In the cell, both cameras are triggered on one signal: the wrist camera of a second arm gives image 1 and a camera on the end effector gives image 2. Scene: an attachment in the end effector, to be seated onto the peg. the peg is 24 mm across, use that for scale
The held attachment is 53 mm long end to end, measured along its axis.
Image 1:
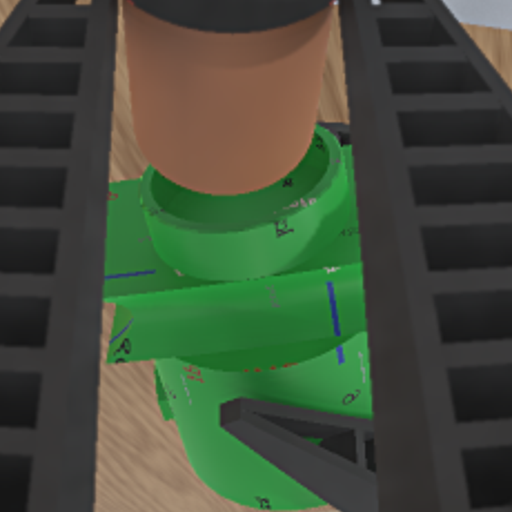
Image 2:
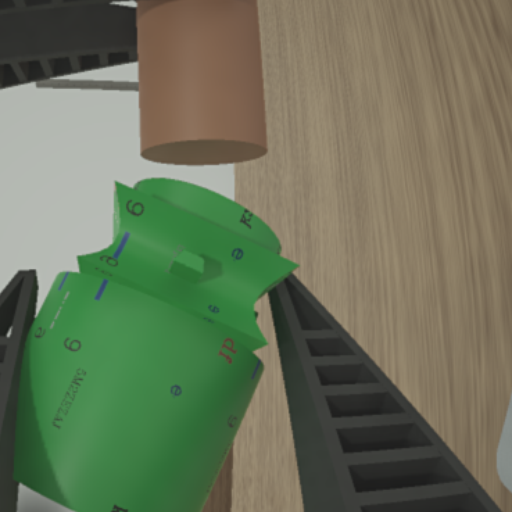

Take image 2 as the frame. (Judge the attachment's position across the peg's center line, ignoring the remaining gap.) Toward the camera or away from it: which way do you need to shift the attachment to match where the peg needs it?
Away
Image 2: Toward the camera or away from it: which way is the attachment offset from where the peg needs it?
Toward
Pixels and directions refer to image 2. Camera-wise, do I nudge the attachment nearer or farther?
farther
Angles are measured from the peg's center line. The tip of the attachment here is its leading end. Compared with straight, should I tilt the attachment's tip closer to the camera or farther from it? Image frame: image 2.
Closer to the camera.
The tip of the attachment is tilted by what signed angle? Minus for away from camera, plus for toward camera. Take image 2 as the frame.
-16°
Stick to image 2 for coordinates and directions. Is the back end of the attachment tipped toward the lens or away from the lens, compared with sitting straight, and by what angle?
Toward the lens, 16°
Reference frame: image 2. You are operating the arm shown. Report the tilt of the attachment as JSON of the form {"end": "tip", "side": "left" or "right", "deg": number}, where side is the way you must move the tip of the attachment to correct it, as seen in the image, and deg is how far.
{"end": "tip", "side": "left", "deg": 24}
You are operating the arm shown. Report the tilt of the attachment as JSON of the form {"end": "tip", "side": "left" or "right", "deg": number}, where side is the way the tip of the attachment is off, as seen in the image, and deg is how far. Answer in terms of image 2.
{"end": "tip", "side": "right", "deg": 24}
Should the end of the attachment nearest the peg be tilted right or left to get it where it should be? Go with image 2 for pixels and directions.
left
